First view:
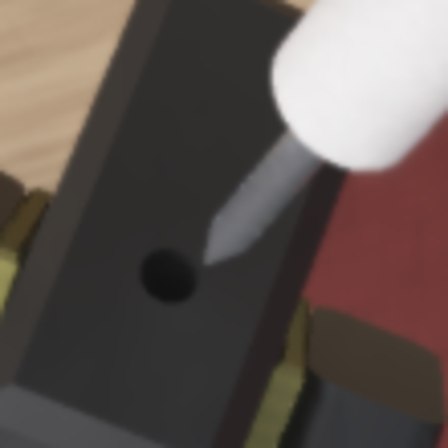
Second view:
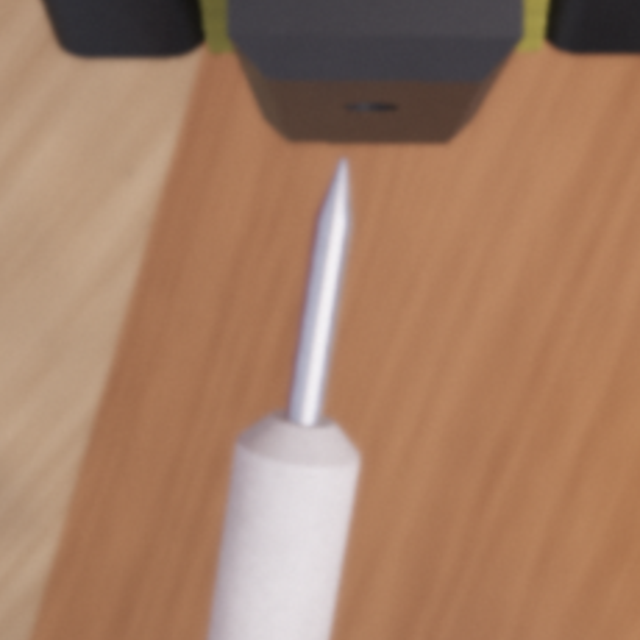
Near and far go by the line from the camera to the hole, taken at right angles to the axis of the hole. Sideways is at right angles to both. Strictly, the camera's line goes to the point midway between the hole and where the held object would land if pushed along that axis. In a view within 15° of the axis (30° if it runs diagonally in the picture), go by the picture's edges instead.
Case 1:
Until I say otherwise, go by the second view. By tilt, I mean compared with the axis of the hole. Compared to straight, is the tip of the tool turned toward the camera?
Yes
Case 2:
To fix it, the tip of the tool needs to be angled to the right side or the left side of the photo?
It needs to be angled to the left side.
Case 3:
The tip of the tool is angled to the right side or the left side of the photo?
It is angled to the right side.
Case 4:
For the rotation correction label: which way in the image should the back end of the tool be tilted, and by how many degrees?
Right, 9°
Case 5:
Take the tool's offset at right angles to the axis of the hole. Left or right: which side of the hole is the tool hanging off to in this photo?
left
